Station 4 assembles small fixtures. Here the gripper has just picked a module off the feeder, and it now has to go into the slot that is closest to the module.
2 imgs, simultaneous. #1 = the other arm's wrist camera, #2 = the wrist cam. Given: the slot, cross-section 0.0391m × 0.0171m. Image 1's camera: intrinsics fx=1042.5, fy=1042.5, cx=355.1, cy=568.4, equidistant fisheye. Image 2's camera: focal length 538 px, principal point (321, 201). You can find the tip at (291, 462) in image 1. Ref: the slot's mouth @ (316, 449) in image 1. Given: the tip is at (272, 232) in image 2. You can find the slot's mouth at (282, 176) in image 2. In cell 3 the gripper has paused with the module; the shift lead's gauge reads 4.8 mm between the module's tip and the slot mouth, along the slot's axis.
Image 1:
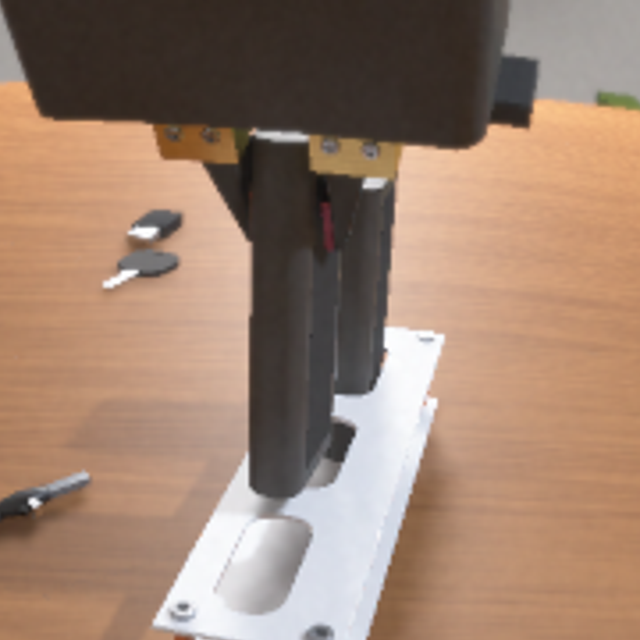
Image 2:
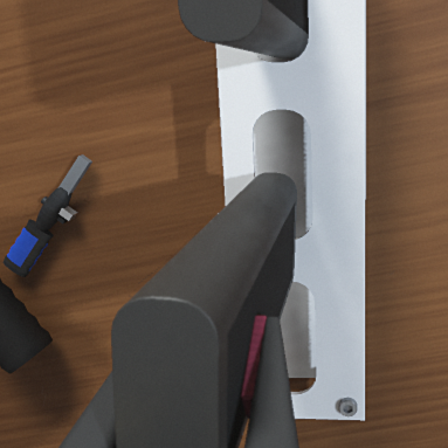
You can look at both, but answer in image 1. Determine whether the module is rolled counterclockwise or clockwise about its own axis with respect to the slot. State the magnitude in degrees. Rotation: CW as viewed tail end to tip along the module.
Clockwise, 4 degrees
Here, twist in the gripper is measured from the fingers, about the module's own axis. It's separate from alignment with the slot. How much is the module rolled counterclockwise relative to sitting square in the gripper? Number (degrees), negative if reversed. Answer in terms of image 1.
-4
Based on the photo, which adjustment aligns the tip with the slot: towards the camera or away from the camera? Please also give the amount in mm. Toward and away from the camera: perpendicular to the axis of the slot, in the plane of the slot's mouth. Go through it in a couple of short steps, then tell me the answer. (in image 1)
Image 1: tip at (291, 462), slot at (316, 449)
Image 2: tip at (272, 232), slot at (282, 176)
Let g be the gap along the axis, d the offset away from image 1's camera, and s the offset to the right in image 1
s ≈ -6.5 mm
In image 1 it looks -3.5 mm out along the axis: 0.85 g + 0.52 d + 0.01 s = -3.5
In image 2 it looks 7.3 mm across the axis (right is positive): -0.78 d + 0.63 s = 7.3
Solving: g = 4.9 mm, d = -14.6 mm
Answer: Away, 14.6 mm
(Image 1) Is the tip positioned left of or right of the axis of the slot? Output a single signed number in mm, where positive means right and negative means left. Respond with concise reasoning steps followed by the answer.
Tip at (291, 462), slot at (316, 449)
Gap along the axis ≈ 4.8 mm
Pushed straight in, it lands at (291, 477)
Its miss has a component of 24.1 px left
Scale that way ≈ 3.73 px/mm
Offset = 24.1 / 3.73 = 6.5 mm
Answer: -6.5
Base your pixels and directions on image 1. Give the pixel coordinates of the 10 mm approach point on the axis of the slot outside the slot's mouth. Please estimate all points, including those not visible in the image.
(318, 417)
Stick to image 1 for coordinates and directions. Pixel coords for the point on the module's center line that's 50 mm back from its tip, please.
(297, 282)
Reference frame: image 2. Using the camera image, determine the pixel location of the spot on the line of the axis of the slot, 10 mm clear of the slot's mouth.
(277, 183)
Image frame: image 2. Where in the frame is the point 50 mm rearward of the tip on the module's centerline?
(233, 302)
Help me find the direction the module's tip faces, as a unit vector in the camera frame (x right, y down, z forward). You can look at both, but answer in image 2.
[0.07, -0.23, 0.97]
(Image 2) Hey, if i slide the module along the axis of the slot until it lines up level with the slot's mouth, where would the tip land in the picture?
(274, 228)
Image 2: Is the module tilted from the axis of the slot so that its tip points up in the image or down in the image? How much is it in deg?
0 degrees
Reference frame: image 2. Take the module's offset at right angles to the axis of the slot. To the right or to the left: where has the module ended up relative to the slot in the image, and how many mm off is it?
To the left, 2.7 mm
